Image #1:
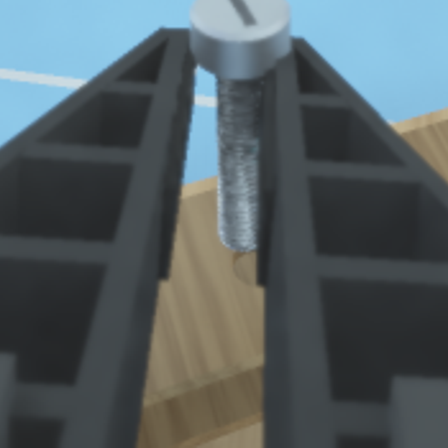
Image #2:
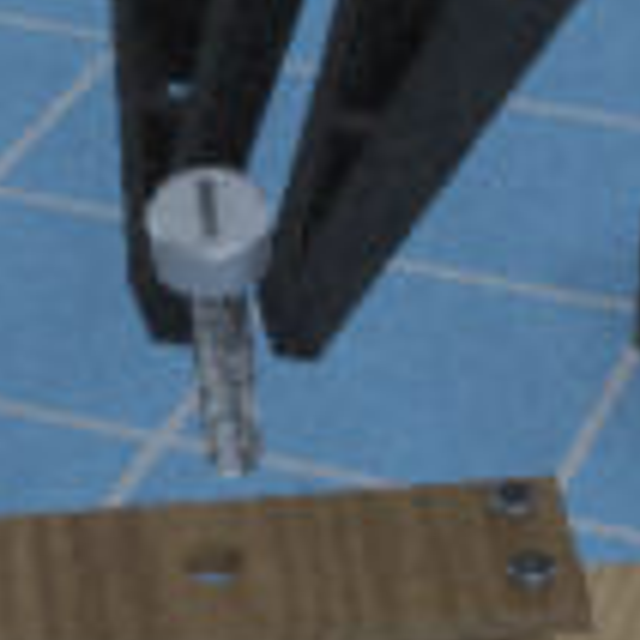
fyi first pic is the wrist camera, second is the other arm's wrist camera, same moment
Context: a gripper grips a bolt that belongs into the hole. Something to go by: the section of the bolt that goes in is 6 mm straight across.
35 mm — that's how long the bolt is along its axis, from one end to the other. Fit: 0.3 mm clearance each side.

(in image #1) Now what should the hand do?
Tilt the bolt's back end 4 deg to the right and 15 deg toward the viewer, pivoting on its leading end. Shift the bolt 2.2 mm to the right and 2.5 mm away from the viewer. Then guide it straight in.
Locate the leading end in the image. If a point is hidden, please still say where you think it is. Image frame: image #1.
(242, 234)
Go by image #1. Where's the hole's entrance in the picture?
(256, 262)
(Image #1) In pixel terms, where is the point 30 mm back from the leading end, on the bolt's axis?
(240, 40)
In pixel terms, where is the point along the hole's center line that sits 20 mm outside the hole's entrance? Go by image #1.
(264, 183)
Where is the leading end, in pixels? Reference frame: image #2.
(234, 456)
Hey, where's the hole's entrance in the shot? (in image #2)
(212, 562)
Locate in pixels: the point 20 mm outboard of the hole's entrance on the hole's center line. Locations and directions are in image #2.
(201, 399)
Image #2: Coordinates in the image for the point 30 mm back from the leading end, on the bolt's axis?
(211, 245)
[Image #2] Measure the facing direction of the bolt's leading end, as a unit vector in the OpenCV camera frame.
[0.01, 0.50, 0.87]
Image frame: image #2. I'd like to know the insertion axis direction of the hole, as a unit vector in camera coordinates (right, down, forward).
[0.00, 0.72, 0.70]
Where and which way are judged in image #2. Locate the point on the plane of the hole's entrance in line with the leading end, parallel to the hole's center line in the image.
(240, 552)
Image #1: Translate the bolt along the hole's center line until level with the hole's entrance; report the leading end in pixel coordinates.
(238, 279)
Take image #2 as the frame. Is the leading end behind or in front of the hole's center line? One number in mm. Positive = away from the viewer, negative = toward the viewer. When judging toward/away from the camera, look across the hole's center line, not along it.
1.6
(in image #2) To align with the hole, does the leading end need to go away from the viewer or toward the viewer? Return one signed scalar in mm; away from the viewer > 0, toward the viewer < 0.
-1.6
